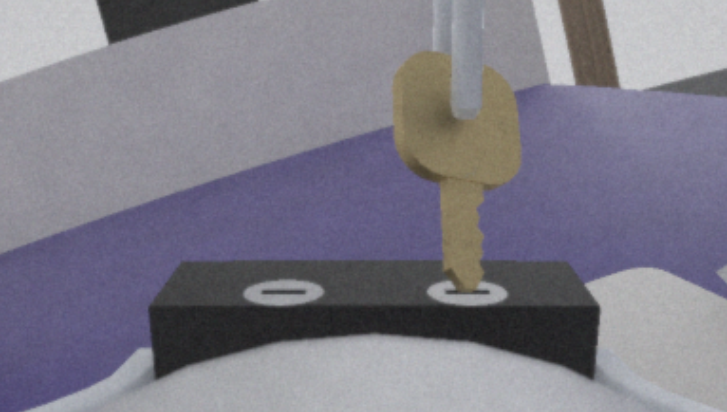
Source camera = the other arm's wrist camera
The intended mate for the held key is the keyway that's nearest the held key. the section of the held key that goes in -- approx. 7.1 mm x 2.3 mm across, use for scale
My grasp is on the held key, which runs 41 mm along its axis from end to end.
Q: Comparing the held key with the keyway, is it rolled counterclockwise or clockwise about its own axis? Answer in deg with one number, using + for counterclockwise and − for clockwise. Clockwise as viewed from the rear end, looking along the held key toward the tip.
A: 27

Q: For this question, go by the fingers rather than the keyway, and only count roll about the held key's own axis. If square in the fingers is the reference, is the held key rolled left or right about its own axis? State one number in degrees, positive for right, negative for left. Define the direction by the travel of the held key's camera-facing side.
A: 17

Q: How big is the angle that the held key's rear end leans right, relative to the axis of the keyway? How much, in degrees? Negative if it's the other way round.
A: -5

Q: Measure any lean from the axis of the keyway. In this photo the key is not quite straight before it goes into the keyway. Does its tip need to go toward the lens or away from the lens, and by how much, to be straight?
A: Away from the lens, 33°

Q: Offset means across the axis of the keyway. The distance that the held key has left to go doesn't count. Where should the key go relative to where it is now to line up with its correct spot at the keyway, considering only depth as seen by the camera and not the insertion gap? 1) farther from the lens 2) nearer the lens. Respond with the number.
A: 1

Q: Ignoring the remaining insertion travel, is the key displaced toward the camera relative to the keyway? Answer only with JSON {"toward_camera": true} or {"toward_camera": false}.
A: {"toward_camera": true}
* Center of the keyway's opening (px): (467, 292)
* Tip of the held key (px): (467, 290)
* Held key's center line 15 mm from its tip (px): (462, 201)
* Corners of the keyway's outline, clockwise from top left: (444, 289), (488, 290), (490, 295), (445, 294)
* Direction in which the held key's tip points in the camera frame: [0.02, 0.98, -0.21]
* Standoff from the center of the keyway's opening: 2 mm
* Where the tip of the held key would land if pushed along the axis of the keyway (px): (466, 300)
